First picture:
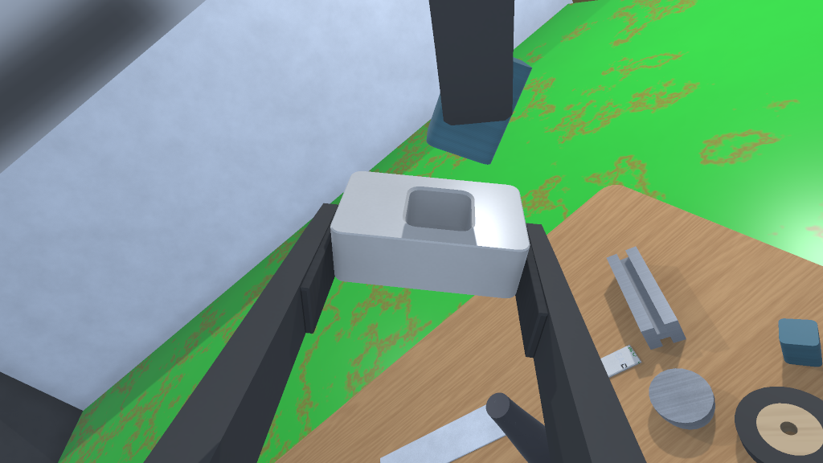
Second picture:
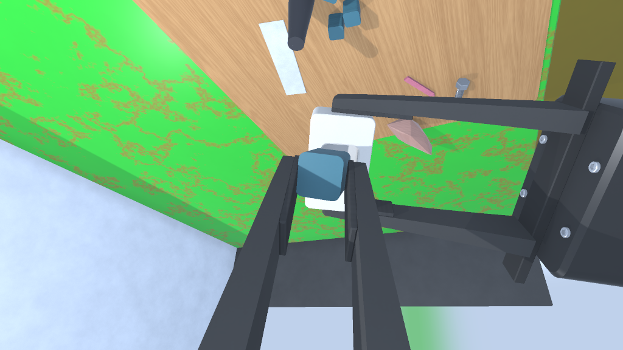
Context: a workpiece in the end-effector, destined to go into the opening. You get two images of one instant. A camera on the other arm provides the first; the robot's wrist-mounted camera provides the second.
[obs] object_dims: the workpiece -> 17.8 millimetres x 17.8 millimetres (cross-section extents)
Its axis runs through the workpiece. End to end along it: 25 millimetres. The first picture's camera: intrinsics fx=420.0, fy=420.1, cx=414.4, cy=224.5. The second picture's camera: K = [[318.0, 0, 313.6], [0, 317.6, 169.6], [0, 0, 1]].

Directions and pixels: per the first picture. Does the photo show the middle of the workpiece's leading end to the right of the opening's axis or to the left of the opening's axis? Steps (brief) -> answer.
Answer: Leading end at (457, 145), opening at (439, 207)
Gap along the axis ≈ 17.6 mm
Pushed straight in, it lands at (450, 198)
Its miss has a component of 10.1 px to the right
Scale that way ≈ 3.43 px/mm
Offset = 10.1 / 3.43 = 2.9 mm
Answer: Right

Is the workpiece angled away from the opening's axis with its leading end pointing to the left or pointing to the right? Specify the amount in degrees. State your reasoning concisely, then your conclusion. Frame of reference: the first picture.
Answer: Leading end at (457, 145)
10 mm back along its center line: (471, 110)
If it were straight, that would be at (462, 110)
The difference has a component of 9.2 px to the right
At about 3.88 px/mm, that's 9.2 / 3.88 = 2.4 mm
Its tail end leans asin(2.4 / 10) = 14° that way, so its leading end points to the left
Answer: Left, 14 degrees

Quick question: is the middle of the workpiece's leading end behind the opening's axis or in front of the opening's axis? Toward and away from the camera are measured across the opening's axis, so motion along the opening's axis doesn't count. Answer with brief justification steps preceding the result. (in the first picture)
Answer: The first picture: leading end at (457, 145), opening at (439, 207)
The second picture: leading end at (329, 168), opening at (339, 162)
Let g be the gap along the axis, d the offset away from the first picture's camera, and s the offset to the right in the first picture
s ≈ 3.0 mm
In the first picture it looks 17.2 mm out along the axis: 0.82 g + 0.58 d - 0.01 s = 17.2
In the second picture it looks -4.4 mm across the axis (right is positive): -0.99 d + 0.17 s = -4.4
Solving: g = 17.5 mm, d = 5.0 mm
Answer: Behind

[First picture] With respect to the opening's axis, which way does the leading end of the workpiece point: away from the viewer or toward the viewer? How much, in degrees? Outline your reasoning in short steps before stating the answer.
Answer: Leading end at (457, 145)
10 mm back along its center line: (471, 110)
If it were straight, that would be at (462, 110)
The difference has a component of 2.8 px away from the viewer
At about 1.51 px/mm, that's 2.8 / 1.51 = 1.9 mm
Its tail end leans asin(1.9 / 10) = 11° that way, so its leading end points toward the viewer
Answer: Toward, 11 degrees

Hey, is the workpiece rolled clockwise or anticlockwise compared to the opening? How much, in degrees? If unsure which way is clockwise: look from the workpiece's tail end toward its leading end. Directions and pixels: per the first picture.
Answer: 0 degrees

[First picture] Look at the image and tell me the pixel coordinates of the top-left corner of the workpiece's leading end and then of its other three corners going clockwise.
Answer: (427, 126), (485, 146), (491, 166), (425, 144)

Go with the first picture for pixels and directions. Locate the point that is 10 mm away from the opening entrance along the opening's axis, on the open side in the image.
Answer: (443, 177)

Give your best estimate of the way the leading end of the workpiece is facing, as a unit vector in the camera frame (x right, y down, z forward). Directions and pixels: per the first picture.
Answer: [-0.31, 0.83, 0.46]

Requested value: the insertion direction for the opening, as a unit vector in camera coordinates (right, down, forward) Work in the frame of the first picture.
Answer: [-0.06, 0.79, 0.61]

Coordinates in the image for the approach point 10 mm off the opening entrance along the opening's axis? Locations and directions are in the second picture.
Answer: (339, 169)

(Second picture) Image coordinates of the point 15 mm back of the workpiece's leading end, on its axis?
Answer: (323, 173)

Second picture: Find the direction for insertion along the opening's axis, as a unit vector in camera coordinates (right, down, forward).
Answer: [0.06, -0.38, 0.92]

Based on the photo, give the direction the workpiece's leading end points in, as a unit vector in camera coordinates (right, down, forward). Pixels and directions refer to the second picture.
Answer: [0.22, -0.13, 0.97]

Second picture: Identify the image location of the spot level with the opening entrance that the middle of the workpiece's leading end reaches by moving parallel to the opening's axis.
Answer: (330, 155)
